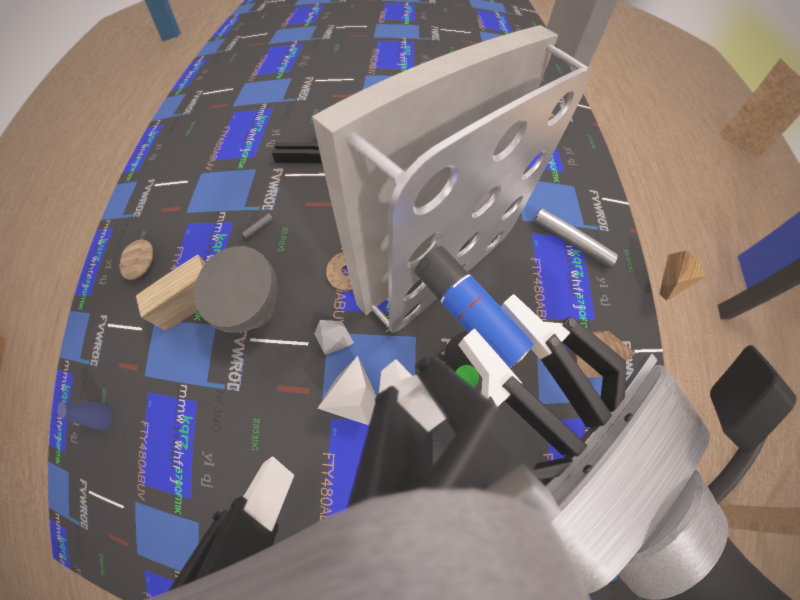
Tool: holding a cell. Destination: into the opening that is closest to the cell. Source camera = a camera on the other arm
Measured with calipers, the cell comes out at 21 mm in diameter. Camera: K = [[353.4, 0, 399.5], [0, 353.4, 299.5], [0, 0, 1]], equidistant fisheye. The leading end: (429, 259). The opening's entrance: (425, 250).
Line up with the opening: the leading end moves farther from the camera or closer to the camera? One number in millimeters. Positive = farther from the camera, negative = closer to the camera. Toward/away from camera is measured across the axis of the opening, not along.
-6.2
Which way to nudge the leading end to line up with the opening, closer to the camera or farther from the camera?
closer
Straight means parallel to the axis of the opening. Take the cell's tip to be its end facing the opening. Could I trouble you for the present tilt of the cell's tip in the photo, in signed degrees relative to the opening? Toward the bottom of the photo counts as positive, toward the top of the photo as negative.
-2.3°
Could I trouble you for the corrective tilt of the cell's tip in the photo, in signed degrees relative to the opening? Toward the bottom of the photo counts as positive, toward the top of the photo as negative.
+2.3°
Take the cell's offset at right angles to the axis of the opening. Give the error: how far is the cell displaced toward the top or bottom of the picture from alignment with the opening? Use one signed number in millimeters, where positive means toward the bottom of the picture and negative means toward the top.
+2.3 mm
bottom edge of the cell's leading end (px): (414, 273)
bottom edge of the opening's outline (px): (410, 265)
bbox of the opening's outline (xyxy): [410, 234, 440, 265]
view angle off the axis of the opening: 73.1 degrees
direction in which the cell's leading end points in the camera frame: [-0.64, -0.73, 0.26]
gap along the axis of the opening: 3.3 mm
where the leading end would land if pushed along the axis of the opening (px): (424, 255)
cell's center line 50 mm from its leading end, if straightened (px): (495, 326)
